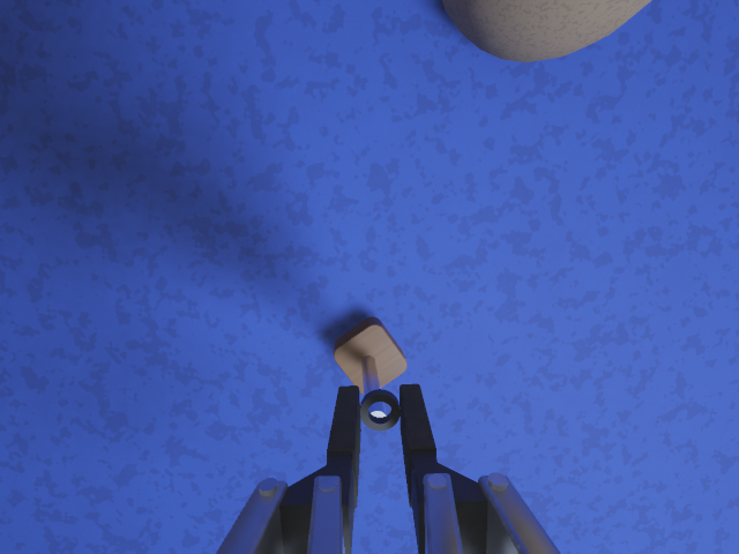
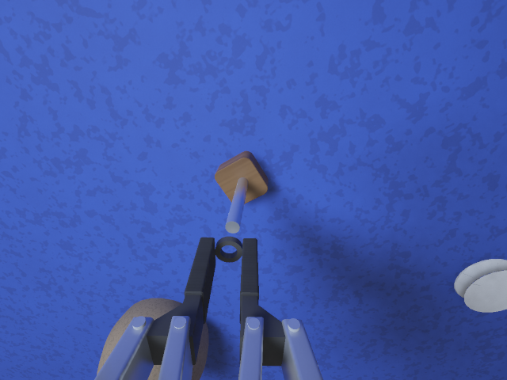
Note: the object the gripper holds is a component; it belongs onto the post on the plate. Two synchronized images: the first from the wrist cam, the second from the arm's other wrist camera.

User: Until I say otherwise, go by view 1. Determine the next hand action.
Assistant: Tilt the component's rear end 4° right, pivoting on its leading end. Shift the component 0.0022 m left and 0.0096 m farther from the camera. Then push it straight on.
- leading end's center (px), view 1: (379, 406)
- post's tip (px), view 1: (376, 420)
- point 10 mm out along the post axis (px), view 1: (378, 434)
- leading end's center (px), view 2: (229, 246)
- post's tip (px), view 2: (232, 227)
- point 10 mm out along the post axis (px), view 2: (230, 237)
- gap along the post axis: 0.0062 m
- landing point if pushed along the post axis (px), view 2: (230, 240)
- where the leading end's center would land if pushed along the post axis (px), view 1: (378, 399)
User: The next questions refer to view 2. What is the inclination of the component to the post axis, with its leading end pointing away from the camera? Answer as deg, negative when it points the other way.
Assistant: 2
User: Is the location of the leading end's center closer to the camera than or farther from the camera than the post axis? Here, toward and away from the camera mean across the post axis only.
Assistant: farther
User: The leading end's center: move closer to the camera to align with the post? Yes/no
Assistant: yes
